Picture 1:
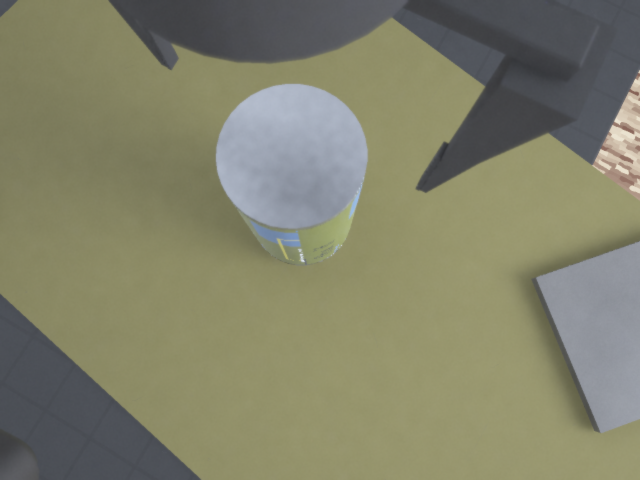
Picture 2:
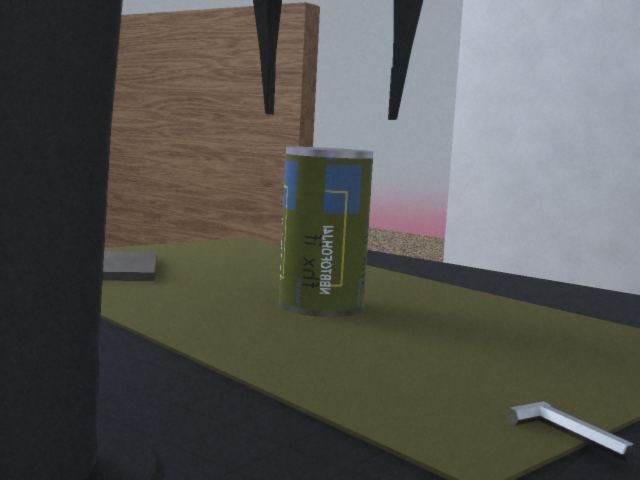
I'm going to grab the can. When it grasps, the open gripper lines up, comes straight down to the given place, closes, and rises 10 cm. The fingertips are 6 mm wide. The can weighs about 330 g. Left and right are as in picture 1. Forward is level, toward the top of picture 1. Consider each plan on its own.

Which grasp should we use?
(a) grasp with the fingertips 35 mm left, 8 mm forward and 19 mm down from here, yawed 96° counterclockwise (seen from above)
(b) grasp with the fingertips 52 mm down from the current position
(b)

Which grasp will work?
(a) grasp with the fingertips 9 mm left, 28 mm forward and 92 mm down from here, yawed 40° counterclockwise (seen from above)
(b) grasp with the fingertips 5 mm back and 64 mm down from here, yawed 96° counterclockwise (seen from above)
(b)

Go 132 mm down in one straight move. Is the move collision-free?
No

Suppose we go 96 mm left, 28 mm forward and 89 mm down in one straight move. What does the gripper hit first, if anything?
The can

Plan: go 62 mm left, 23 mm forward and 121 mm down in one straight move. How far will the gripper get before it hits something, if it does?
About 43 mm
